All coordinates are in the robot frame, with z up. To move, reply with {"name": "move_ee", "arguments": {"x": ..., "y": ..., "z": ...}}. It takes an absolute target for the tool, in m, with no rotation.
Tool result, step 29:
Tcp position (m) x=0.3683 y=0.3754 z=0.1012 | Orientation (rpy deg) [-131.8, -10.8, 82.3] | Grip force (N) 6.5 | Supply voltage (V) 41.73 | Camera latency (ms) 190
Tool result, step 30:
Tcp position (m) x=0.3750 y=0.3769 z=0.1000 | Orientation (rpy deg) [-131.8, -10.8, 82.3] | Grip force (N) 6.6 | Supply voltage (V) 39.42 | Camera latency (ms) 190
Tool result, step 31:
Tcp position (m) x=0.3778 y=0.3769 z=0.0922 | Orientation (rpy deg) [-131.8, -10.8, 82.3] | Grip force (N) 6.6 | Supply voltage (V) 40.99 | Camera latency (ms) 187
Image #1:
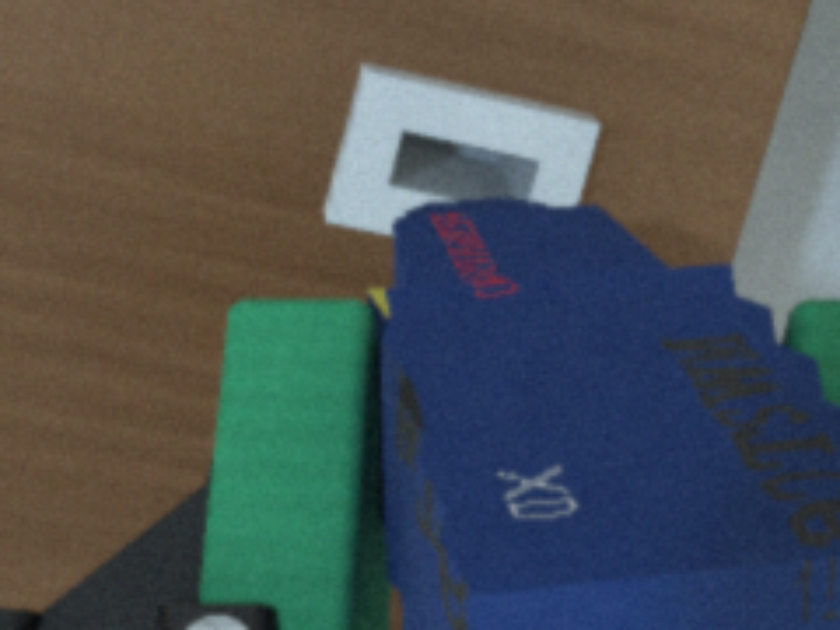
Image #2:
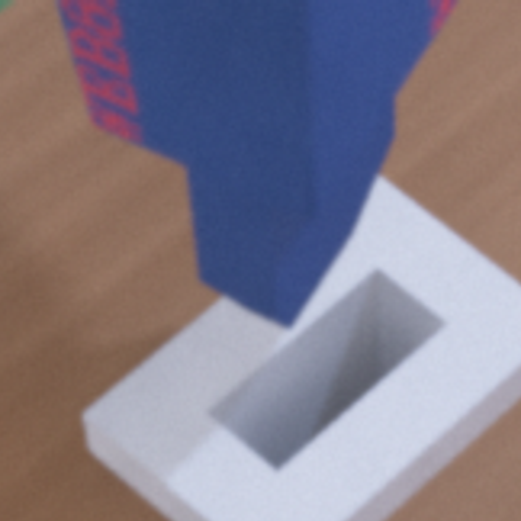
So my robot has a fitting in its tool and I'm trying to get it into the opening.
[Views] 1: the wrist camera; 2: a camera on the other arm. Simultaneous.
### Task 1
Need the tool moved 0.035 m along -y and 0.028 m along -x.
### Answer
{"name": "move_ee", "arguments": {"x": 0.3498, "y": 0.3419, "z": 0.0922}}
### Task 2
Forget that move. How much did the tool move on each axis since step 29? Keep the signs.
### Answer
x=0.0095 y=0.0015 z=-0.0090
